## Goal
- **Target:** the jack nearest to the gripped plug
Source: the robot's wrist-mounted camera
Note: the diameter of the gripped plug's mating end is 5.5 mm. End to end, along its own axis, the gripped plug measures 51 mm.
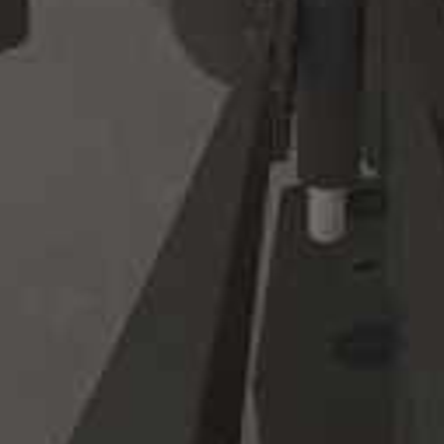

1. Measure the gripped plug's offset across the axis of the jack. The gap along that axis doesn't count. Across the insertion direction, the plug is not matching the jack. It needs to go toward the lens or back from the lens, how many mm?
Toward the lens, 3.1 mm.

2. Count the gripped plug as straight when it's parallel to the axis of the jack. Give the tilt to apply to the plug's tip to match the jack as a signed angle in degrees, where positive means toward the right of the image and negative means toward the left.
+7°

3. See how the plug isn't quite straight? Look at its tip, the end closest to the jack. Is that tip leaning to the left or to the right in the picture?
Left

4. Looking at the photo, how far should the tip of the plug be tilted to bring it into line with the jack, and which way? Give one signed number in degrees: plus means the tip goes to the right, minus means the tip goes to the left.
7°

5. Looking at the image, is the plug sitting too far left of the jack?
Yes

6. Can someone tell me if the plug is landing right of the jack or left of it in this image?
It's landing left of it.

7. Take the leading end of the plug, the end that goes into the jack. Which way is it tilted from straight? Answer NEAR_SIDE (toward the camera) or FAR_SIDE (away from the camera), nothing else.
FAR_SIDE

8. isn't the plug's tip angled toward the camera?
no

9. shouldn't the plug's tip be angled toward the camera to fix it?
yes
